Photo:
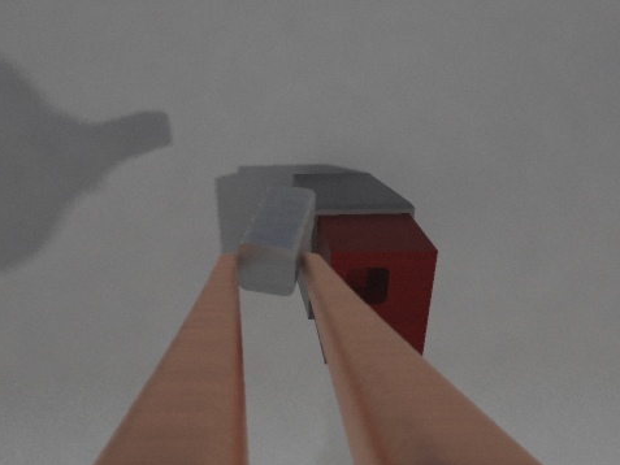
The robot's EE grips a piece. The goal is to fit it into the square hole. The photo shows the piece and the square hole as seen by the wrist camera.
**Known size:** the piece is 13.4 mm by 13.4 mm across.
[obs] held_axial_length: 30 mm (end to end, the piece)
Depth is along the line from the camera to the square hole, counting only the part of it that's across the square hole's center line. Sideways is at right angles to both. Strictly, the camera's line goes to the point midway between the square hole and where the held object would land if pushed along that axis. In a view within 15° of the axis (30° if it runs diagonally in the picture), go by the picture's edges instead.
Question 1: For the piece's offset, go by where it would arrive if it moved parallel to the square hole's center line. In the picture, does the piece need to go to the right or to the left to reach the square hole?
It needs to go to the right.
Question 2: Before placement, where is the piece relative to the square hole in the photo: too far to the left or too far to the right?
It's too far to the left.
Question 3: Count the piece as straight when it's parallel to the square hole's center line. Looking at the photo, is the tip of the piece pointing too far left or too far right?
It's pointing too far right.
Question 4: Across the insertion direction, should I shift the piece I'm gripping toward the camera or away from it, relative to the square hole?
I should shift it away from the camera.
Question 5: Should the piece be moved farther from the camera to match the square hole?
Yes
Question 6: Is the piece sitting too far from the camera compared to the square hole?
No
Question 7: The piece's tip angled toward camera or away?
toward
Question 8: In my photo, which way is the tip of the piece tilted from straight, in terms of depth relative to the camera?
Toward the camera
